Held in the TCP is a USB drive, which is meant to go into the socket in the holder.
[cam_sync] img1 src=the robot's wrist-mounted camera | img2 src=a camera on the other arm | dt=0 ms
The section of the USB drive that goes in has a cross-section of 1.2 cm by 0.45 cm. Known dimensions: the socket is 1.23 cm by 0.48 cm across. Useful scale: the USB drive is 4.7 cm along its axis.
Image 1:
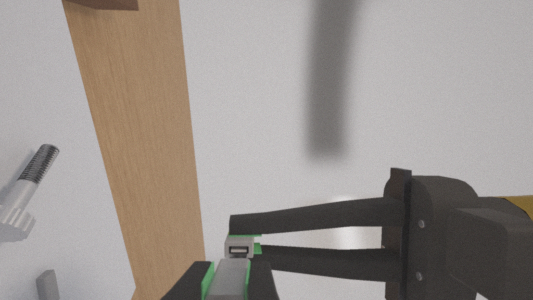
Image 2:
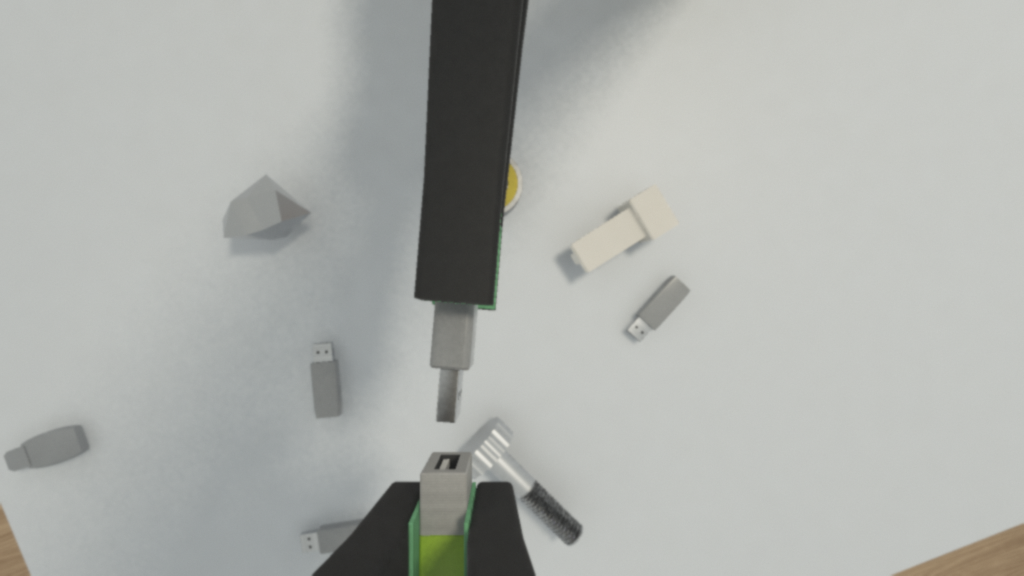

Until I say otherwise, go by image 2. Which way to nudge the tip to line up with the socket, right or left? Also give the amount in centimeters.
0.00 cm
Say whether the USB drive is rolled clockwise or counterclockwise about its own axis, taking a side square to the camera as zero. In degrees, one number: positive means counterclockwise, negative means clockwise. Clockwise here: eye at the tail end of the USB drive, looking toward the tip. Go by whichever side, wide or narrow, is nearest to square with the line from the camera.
-6
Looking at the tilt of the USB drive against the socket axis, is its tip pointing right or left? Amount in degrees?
left, 4°
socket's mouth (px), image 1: [238, 250]
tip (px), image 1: [237, 257]
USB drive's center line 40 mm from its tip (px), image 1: [227, 295]
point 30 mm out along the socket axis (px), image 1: [233, 276]
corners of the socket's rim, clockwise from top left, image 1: [228, 246], [248, 246], [248, 253], [228, 253]
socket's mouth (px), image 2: [447, 461]
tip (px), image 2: [448, 417]
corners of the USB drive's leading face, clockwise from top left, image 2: [442, 412], [460, 413], [455, 423], [435, 421]
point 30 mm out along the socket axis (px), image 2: [448, 333]
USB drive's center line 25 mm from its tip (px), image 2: [457, 312]
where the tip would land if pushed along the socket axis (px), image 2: [448, 461]
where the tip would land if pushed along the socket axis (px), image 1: [238, 249]
